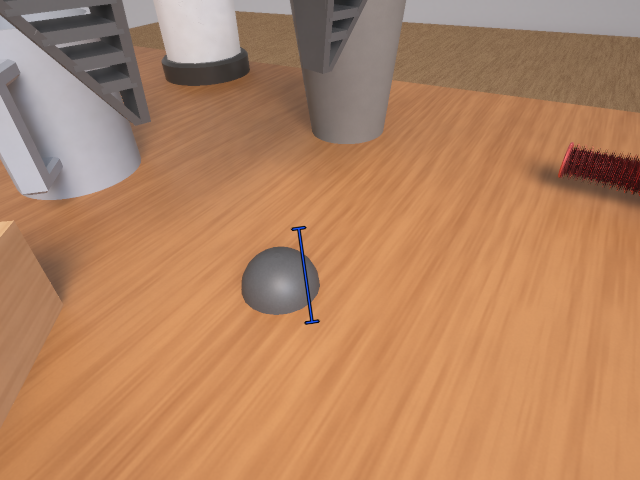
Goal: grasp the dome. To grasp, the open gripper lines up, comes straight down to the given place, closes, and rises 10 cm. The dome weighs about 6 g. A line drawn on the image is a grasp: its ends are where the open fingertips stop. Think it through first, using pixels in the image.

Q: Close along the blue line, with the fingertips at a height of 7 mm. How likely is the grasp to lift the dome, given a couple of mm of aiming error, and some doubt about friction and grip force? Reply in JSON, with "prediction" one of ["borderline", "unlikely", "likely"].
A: Open fingertips: (298, 228) and (312, 322)
Way in: clear.
The fingers overlap it by 9 mm from their tips.
They meet a corner or a slope.
That's too steep for friction to hold.
Answer: {"prediction": "unlikely"}
